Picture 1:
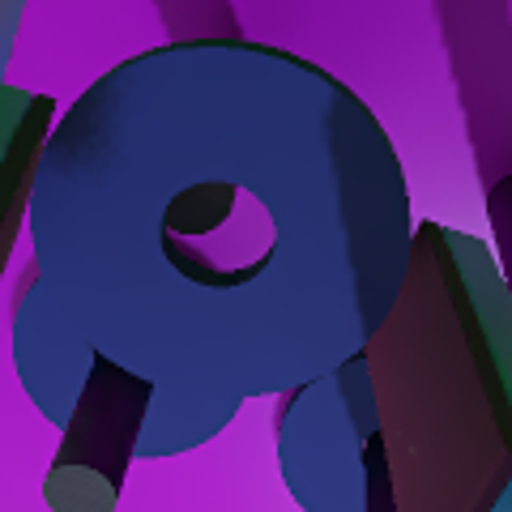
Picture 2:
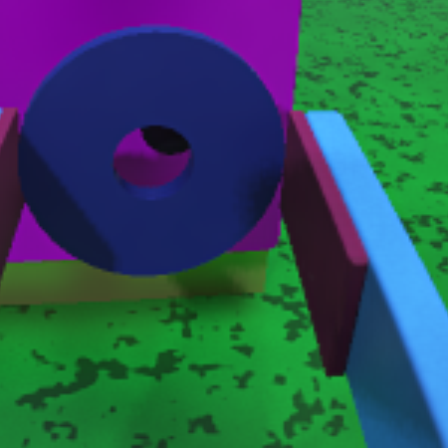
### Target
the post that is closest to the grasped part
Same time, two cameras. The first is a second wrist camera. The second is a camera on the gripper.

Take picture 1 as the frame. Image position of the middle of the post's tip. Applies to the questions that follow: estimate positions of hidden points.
(188, 193)
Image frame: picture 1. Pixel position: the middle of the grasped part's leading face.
(221, 219)
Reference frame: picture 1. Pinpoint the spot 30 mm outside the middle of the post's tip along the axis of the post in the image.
(141, 319)
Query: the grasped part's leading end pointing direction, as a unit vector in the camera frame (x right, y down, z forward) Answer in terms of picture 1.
[0.13, -0.45, 0.88]
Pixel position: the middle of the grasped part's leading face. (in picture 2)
(150, 152)
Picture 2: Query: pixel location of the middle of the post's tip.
(172, 125)
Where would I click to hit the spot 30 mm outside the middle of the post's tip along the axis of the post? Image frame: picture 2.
(203, 215)
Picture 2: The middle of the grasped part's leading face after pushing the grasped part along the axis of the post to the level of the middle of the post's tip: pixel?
(146, 134)
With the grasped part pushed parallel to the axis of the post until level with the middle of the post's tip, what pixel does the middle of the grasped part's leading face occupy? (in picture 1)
(228, 195)
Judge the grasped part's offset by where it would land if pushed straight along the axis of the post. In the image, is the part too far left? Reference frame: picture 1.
No
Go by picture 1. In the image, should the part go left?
Yes
